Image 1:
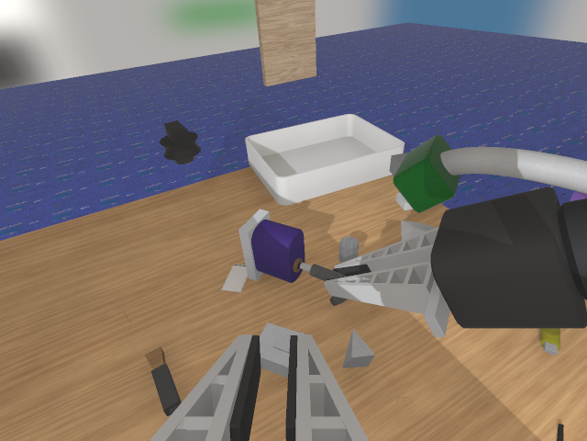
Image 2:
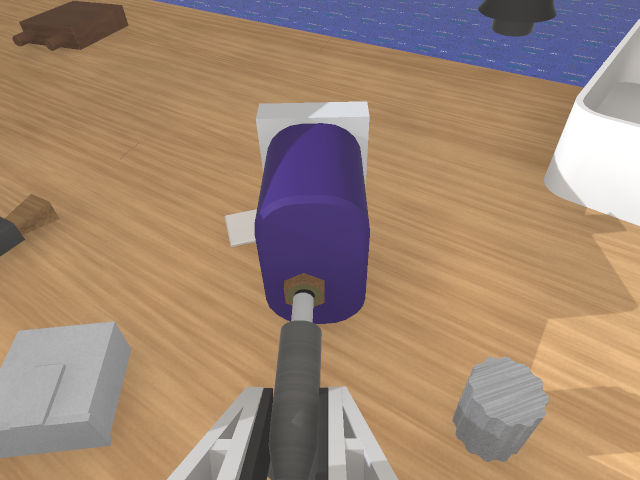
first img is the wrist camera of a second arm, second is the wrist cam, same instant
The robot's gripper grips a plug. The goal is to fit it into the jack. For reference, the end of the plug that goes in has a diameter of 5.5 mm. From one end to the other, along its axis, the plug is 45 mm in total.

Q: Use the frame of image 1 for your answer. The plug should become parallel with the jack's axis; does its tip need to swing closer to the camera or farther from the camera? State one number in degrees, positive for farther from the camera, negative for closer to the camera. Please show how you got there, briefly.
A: If it were straight, the plug would be seen about 69° from end-on
It's seen about 70° from end-on
Its rear end leans 70 - 69 = 1° farther from the camera, so its tip points closer to the camera
So: 1
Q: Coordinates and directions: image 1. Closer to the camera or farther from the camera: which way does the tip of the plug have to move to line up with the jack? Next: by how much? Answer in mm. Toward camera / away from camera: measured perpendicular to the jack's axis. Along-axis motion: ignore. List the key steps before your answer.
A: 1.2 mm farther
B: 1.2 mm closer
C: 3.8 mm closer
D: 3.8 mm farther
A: Image 1: tip at (300, 265), jack at (299, 265)
Image 2: tip at (303, 296), jack at (304, 295)
Let g be the gap along the axis, d the offset away from image 1's camera, and s the offset downward in image 1
s ≈ -1.0 mm
In image 1 it looks 1.0 mm out along the axis: 0.93 g + 0.36 d = 1.0
In image 2 it looks -0.2 mm across the axis (right is positive): 0.72 d - 0.7 s = -0.2
Solving: g = 1.6 mm, d = -1.2 mm
So: A
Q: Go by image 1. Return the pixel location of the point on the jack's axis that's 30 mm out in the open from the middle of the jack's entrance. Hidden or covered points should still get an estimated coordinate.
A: (331, 276)
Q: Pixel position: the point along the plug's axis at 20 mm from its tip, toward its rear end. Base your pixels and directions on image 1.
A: (322, 273)
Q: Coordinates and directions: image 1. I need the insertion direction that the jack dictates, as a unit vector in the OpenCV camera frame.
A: [-0.88, -0.24, 0.41]
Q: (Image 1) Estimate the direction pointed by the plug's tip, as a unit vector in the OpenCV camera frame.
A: [-0.87, -0.29, 0.41]
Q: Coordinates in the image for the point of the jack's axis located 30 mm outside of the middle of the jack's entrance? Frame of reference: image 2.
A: (300, 400)
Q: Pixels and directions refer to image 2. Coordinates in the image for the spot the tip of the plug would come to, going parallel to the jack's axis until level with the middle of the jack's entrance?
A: (303, 292)
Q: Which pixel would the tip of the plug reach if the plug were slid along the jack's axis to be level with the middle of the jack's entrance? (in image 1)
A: (299, 264)
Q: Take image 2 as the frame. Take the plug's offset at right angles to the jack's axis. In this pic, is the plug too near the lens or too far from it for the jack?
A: Too near
